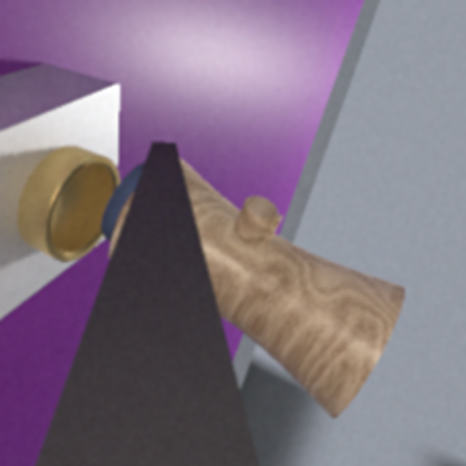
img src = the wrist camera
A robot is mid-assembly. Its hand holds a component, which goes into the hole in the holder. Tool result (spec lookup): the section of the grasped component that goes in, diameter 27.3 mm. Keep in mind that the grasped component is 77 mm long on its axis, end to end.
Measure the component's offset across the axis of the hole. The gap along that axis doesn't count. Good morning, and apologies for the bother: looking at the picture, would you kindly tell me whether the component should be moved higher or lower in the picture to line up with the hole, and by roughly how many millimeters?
Lower, by 8 mm
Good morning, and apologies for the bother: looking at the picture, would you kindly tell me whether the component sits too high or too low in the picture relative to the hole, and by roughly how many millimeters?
Too high, by 8 mm
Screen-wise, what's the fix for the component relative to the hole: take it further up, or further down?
Take it further down on the screen.
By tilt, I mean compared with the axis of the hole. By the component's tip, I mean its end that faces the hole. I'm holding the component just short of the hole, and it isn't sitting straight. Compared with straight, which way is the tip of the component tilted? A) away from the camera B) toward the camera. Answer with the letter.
B
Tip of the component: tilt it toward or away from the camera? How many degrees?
Away, 9°
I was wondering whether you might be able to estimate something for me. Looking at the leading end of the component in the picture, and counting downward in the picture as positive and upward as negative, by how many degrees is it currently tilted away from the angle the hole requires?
-9°
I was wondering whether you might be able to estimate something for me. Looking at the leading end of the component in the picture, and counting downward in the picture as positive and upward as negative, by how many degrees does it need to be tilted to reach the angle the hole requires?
+9°
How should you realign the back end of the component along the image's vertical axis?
Tilt it up
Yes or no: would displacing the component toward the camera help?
Yes
